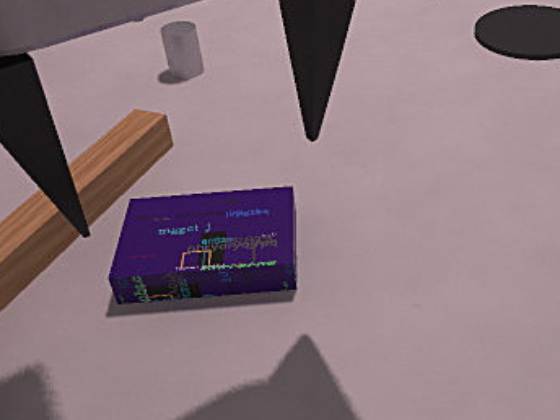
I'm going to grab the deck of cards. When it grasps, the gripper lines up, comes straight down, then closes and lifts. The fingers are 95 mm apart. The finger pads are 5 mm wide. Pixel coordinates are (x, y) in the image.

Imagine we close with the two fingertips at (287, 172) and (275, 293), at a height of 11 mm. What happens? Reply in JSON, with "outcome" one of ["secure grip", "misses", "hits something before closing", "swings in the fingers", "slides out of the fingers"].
{"outcome": "secure grip"}
